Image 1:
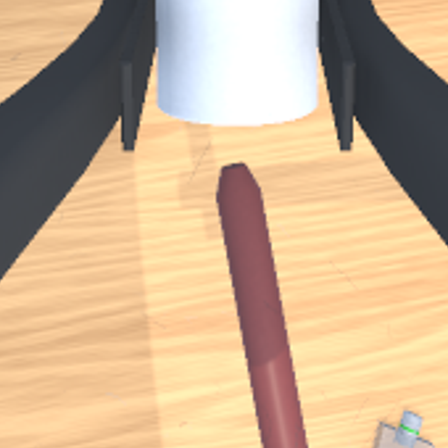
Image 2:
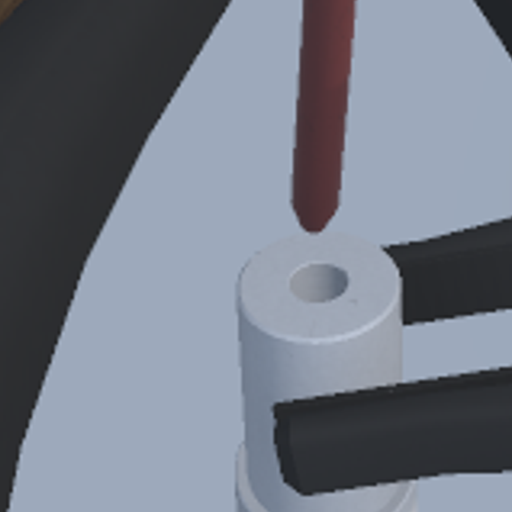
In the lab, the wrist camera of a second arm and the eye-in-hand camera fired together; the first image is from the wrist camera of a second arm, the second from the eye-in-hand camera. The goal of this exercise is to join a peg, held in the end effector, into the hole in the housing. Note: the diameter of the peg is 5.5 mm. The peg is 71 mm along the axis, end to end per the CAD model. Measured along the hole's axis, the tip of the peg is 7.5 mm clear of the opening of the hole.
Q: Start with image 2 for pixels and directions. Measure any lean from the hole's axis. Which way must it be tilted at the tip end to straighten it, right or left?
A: right
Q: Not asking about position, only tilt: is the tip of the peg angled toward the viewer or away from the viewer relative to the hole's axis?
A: away
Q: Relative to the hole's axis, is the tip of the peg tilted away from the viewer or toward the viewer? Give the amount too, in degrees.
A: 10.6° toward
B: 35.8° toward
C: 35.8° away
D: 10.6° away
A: D
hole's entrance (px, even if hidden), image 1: (237, 105)
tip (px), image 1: (233, 165)
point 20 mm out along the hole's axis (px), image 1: (237, 265)
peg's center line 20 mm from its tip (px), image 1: (262, 326)
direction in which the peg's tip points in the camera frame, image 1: [-0.18, -0.98, -0.05]
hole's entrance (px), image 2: (318, 281)
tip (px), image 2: (313, 223)
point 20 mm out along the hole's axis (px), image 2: (312, 129)
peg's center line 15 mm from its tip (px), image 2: (320, 122)
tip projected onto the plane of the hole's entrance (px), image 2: (315, 278)
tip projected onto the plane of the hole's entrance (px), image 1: (233, 104)
